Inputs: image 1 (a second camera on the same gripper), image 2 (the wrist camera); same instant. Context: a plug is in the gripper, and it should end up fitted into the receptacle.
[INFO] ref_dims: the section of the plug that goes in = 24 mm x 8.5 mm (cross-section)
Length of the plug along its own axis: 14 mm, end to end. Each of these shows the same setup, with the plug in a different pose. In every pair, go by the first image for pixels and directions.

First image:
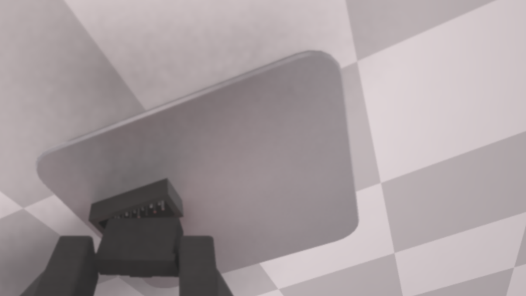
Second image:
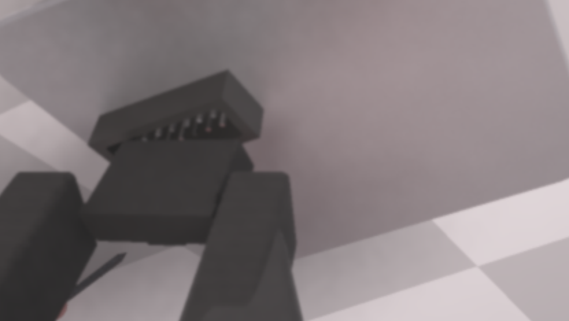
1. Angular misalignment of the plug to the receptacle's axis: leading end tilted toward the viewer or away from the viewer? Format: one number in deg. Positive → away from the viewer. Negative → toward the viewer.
-1

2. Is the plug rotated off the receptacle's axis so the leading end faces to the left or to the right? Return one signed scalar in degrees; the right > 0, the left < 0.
+12

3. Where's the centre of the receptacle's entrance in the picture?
[136, 218]

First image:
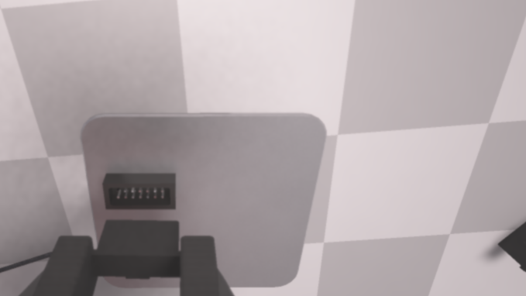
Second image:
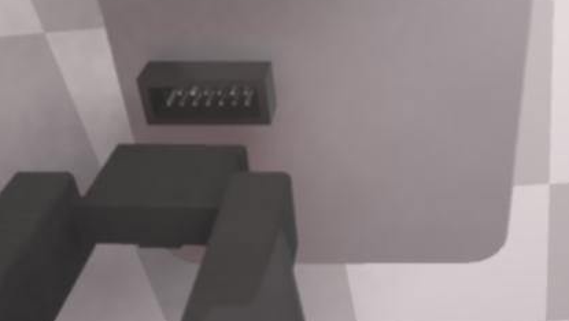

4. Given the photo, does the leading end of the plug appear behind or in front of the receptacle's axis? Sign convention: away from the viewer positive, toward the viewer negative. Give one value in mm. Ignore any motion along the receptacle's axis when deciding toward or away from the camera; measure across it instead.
-6.1

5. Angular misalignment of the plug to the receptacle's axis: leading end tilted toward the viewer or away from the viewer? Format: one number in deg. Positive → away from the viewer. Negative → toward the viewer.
0

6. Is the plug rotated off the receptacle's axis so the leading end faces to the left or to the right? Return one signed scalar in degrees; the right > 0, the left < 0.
+1

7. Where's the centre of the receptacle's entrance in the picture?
[139, 196]
